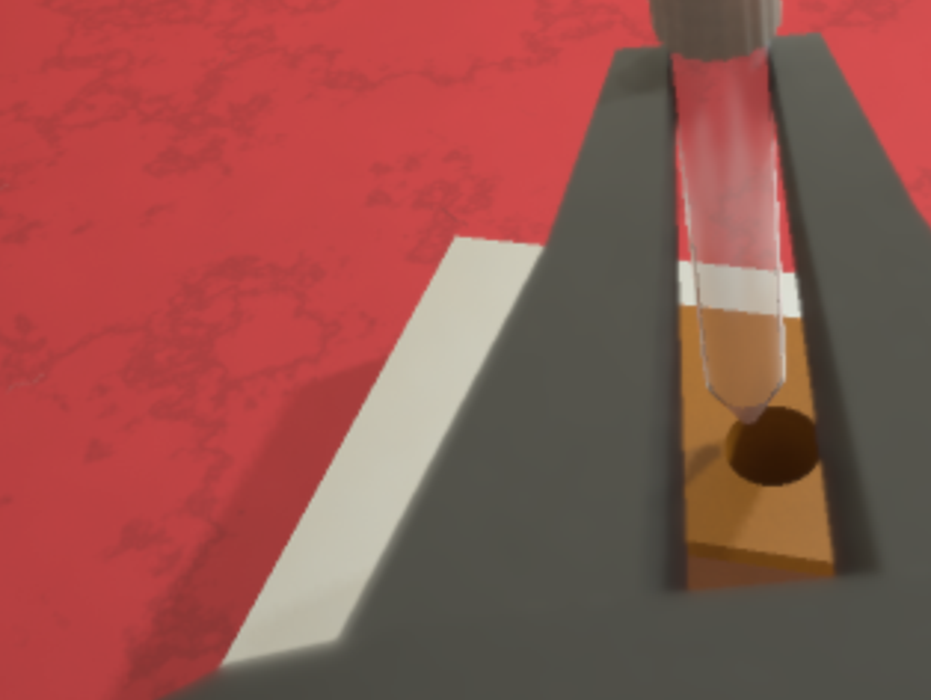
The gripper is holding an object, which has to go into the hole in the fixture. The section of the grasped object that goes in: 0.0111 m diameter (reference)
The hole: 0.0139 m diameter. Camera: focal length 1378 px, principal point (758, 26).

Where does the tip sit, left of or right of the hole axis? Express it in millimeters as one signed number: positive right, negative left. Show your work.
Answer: Tip at (748, 415), hole at (773, 445)
Gap along the axis ≈ 4.0 mm
Pushed straight in, it lands at (749, 434)
Its miss has a component of 23.4 px left
Scale that way ≈ 7.11 px/mm
Offset = 23.4 / 7.11 = 3.3 mm
Answer: -3.3

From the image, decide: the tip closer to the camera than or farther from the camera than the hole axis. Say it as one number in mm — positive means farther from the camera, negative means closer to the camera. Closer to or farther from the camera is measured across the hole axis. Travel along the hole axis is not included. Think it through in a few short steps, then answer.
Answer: Tip at (748, 415), hole at (773, 445)
Gap along the axis ≈ 4.0 mm
Pushed straight in, it lands at (749, 434)
Its miss has a component of 12.5 px farther from the camera
Scale that way ≈ 5.76 px/mm
Offset = 12.5 / 5.76 = 2.2 mm
Answer: 2.2

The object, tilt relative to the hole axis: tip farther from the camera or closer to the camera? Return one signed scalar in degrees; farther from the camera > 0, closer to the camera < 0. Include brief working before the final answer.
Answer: If it were straight, the object would be seen about 40° from end-on
It's seen about 34° from end-on
Its top leans 40 - 34 = 6° closer to the camera, so its tip points farther from the camera
Answer: 6
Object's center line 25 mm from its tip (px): (739, 300)
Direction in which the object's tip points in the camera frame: [0.04, 0.77, 0.64]
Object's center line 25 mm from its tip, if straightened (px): (739, 286)
